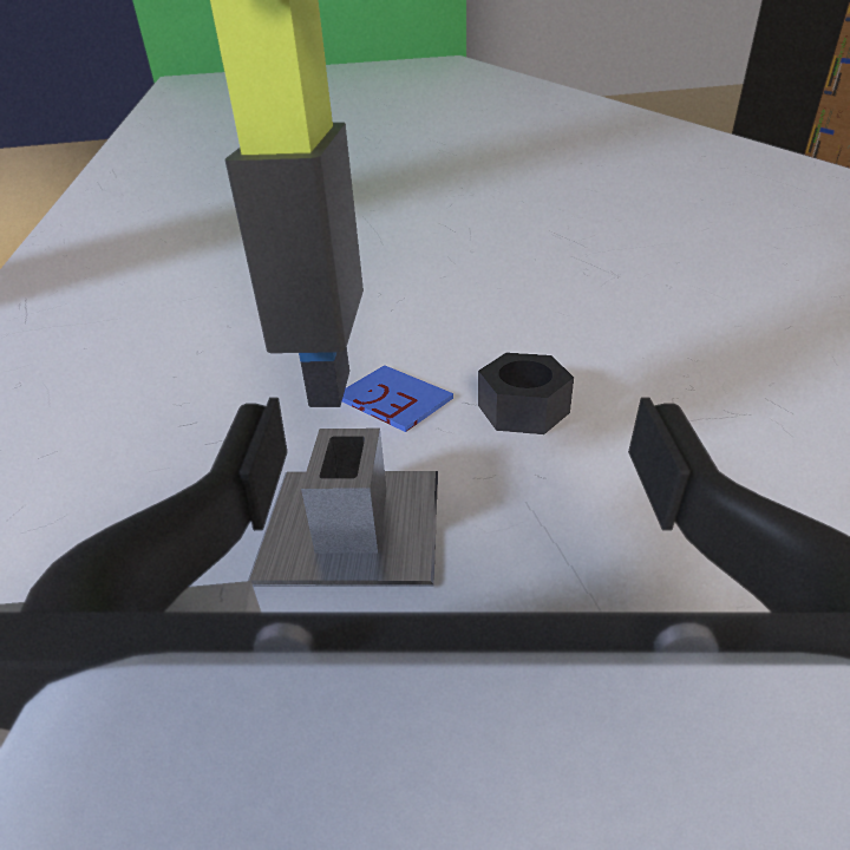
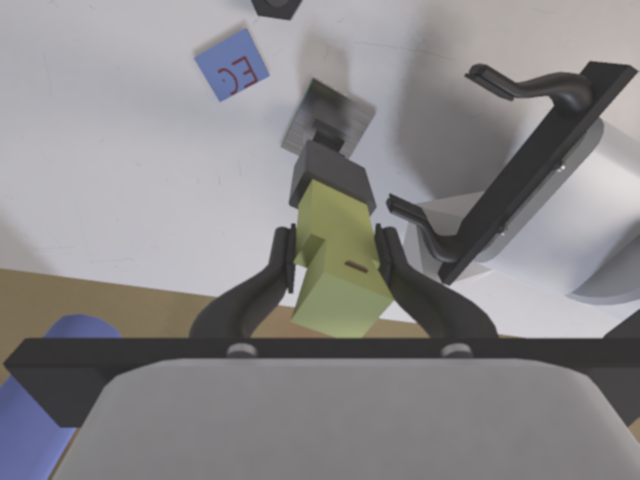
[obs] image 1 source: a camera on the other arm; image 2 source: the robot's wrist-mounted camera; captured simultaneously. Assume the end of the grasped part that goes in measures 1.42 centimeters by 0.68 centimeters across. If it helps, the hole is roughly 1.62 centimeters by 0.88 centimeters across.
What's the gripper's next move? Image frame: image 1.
It's lined up and straight, so guide it straight in.
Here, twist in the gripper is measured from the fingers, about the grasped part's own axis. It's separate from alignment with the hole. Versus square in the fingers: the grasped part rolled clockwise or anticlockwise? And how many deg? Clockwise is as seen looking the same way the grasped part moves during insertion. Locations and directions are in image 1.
27° clockwise
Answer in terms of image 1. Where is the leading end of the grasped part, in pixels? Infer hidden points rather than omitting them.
[330, 390]
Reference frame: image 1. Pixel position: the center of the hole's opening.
[342, 456]
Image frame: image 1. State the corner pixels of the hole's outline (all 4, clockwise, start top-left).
[330, 436], [365, 436], [356, 478], [318, 478]
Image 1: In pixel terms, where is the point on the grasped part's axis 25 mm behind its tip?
[313, 282]
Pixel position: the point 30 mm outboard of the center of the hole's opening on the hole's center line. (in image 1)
[325, 344]
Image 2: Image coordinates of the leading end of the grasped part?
[328, 154]
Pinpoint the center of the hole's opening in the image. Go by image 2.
[328, 141]
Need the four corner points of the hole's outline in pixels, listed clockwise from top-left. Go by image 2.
[318, 126], [345, 141], [337, 155], [310, 141]
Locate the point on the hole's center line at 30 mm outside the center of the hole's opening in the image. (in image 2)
[330, 162]
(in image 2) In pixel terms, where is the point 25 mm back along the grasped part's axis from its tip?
[330, 175]
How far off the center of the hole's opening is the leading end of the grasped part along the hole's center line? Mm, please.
18.7 mm
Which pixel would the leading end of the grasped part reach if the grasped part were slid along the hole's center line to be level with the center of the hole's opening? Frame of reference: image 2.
[327, 142]
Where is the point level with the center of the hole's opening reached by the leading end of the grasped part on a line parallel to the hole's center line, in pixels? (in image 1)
[340, 456]
